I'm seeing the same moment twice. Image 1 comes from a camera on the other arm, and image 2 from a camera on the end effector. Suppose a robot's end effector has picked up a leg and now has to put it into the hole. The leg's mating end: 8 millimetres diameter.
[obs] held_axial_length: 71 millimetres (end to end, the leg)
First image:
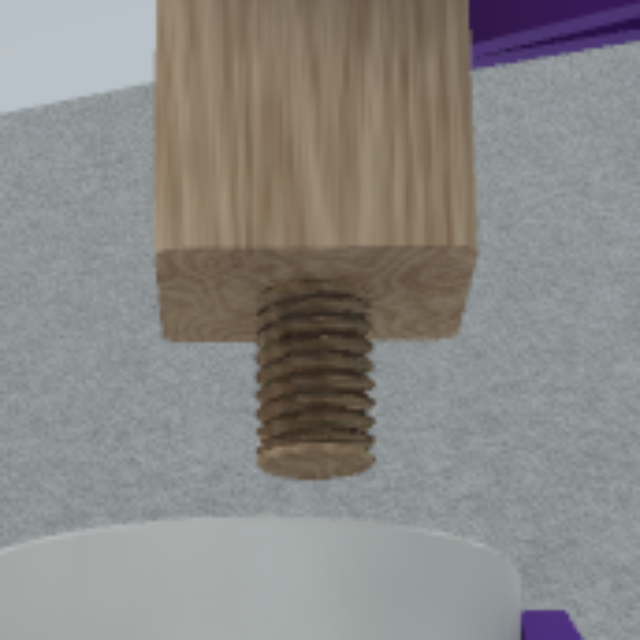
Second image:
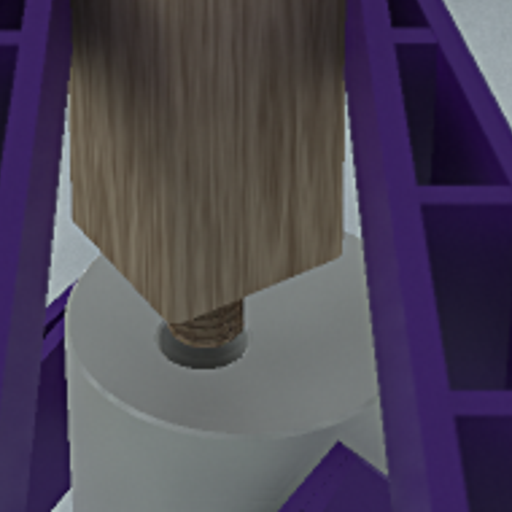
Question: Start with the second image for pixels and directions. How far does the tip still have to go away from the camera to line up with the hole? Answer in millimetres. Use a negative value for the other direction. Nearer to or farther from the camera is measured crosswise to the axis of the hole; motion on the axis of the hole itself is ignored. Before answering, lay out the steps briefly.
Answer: The second image: tip at (205, 324), hole at (203, 337)
The first image: tip at (316, 466), hole at (251, 563)
Let g be the gap along the axis, d the offset away from the second image's camera, and s the offset to the right in the second image
s ≈ 0.2 mm
In the second image it looks 1.3 mm out along the axis: 0.77 g + 0.64 d = 1.3
In the first image it looks 6.2 mm out along the axis: 0.98 g - 0.12 d - 0.19 s = 6.2
Solving: g = 5.8 mm, d = -4.9 mm
Answer: 4.9
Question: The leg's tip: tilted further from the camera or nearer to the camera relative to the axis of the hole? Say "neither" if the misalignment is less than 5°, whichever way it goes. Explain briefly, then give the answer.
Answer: If it were straight, the leg would be seen about 51° from end-on
It's seen about 50° from end-on
Its tail end leans 51 - 50 = 1° nearer to the camera, so its tip points further from the camera
Answer: neither
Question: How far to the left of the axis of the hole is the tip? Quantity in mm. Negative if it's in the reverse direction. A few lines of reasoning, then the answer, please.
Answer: Tip at (205, 324), hole at (203, 337)
Gap along the axis ≈ 5.8 mm
Pushed straight in, it lands at (206, 368)
Its miss has a component of 2.3 px to the right
Scale that way ≈ 9.58 px/mm
Offset = 2.3 / 9.58 = 0.2 mm
Answer: -0.2
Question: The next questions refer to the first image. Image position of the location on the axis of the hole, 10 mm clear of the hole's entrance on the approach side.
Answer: (247, 415)
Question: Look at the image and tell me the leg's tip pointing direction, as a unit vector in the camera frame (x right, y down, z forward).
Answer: [0.01, 0.98, -0.19]
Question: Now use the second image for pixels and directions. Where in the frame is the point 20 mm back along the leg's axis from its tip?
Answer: (205, 164)
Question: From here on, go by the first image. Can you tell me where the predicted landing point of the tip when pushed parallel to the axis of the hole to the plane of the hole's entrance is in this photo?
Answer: (318, 553)
